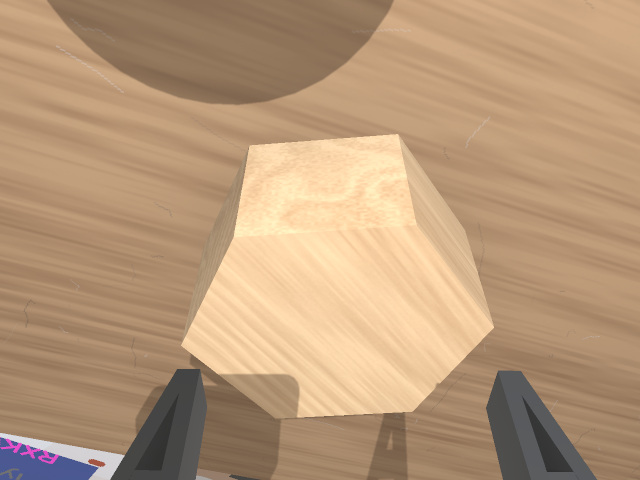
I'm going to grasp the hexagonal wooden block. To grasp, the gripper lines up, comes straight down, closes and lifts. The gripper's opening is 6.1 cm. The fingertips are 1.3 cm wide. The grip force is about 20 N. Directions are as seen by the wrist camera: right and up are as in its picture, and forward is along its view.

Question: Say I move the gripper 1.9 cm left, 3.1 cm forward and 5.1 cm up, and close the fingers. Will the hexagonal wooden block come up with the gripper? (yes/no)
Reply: no

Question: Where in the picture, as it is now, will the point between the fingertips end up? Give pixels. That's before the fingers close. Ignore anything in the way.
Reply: [270, 165]
